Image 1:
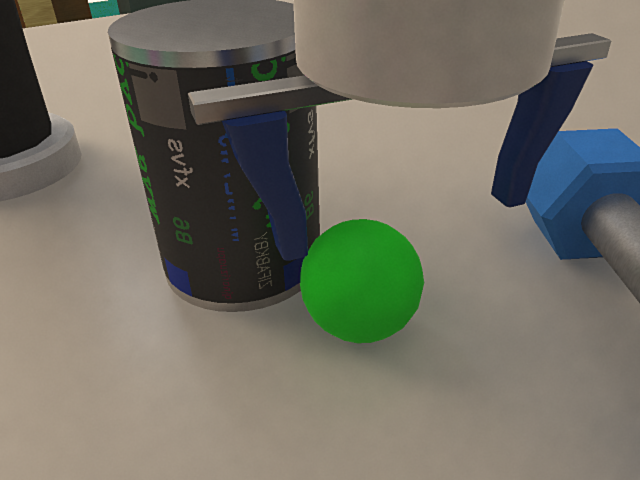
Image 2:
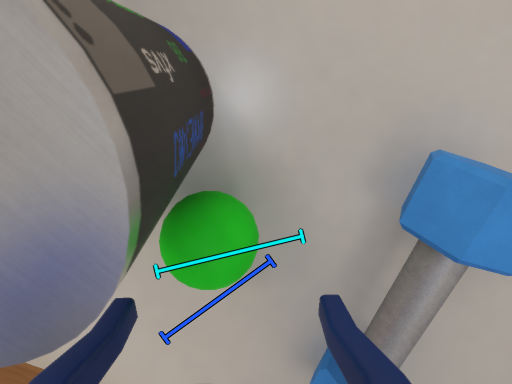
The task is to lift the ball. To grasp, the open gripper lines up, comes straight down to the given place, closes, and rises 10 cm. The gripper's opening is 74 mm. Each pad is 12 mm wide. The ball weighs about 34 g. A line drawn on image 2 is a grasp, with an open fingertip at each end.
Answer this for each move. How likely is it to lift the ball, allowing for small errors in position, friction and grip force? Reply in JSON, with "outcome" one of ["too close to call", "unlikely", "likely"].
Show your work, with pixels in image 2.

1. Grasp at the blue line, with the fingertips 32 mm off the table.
Open fingertips: (164, 337) and (270, 261)
Way in: clear.
The fingers overlap it by 6 mm from their tips.
They only catch its edge, so the first finger pushes it aside.
Answer: {"outcome": "unlikely"}
